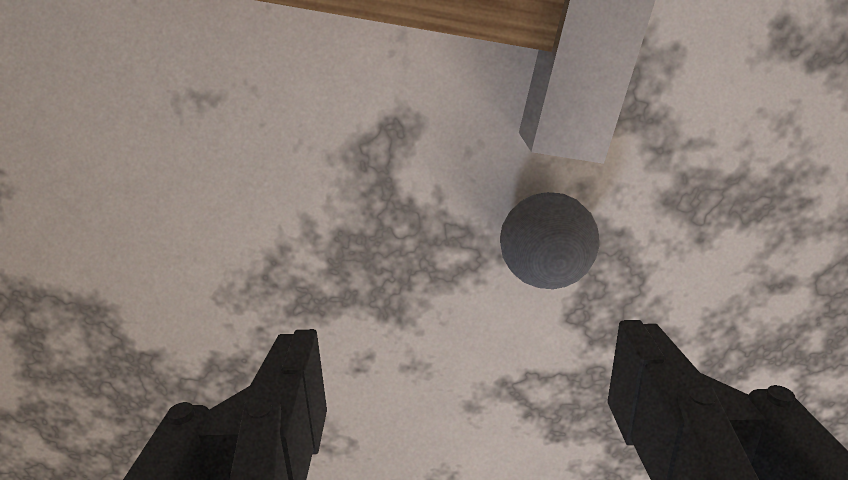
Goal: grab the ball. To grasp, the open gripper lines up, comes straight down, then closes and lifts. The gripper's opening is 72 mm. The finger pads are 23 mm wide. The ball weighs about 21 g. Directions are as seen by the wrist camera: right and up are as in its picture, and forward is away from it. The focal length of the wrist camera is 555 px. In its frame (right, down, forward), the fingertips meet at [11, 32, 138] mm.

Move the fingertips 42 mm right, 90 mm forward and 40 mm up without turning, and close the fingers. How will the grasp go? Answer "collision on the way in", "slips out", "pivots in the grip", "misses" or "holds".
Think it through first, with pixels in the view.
Open fingertips: [464, 221] and [640, 216]
Their height above the table: 22 mm
Way in: clear.
The fingers overlap it by 18 mm from their tips.
Width at the pads: 39 mm
Once gripped, the pads press on it about 10° from head-on.
Weight: about 21 g
Center of mass: [548, 240], 10 mm horizontally from the middle of where it's gripped
The pads can hold that.
Answer: holds

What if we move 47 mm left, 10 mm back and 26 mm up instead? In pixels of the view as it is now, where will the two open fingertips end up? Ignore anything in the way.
[112, 267] and [424, 259]

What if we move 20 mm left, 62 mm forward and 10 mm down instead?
[298, 358] and [499, 352]

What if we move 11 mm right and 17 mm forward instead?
[372, 356] and [629, 349]
